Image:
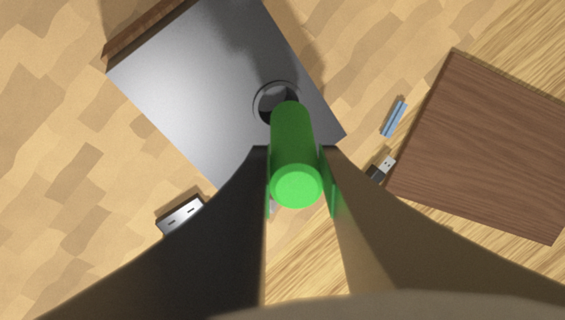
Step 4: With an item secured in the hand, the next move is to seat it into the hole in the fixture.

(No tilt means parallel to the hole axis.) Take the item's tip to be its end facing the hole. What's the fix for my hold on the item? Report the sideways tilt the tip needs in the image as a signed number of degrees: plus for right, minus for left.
-15.9°
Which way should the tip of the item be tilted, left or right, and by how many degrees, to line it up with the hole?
Left, 15.9 degrees
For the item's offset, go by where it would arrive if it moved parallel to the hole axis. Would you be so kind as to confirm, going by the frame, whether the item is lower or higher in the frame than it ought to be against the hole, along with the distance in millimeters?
Higher, 1.3 mm
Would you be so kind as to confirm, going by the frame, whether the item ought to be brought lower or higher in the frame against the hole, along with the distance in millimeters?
Lower, 1.3 mm
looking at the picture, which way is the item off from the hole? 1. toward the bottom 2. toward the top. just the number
2
